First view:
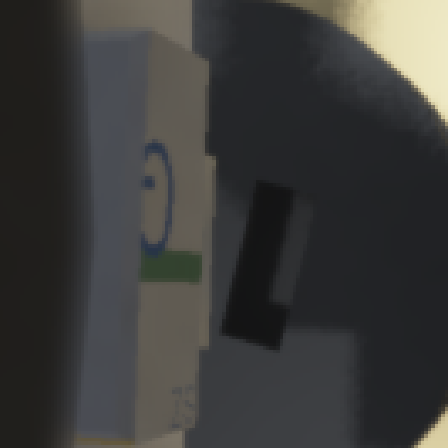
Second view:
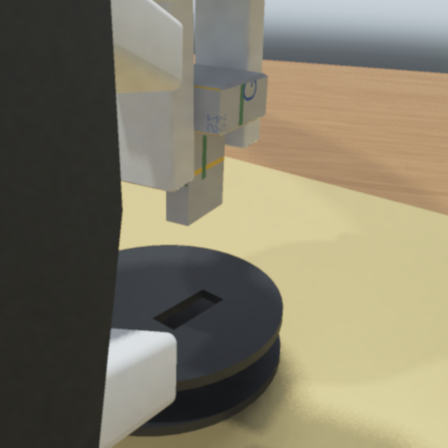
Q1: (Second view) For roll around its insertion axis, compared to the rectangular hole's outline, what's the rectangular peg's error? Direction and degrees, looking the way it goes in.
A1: Counterclockwise 14°
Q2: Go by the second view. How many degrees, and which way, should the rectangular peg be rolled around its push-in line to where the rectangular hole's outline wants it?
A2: 14° clockwise.
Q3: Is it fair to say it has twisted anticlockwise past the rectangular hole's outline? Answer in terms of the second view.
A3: Yes
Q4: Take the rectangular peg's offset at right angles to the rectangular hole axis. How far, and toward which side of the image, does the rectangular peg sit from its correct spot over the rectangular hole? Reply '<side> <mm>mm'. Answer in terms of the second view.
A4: right 2.1mm
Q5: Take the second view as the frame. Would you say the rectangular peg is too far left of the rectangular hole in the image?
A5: No
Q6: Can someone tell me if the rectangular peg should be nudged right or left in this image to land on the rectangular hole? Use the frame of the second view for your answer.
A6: It should be nudged left.
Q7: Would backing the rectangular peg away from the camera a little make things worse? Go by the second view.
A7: Yes
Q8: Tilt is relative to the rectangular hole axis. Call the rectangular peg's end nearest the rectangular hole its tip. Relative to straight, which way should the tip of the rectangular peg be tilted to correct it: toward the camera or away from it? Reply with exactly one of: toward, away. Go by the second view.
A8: away
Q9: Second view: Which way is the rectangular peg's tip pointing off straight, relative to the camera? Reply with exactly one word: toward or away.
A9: toward
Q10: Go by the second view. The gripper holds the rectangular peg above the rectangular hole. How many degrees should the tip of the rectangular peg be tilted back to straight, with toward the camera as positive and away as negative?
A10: -2°
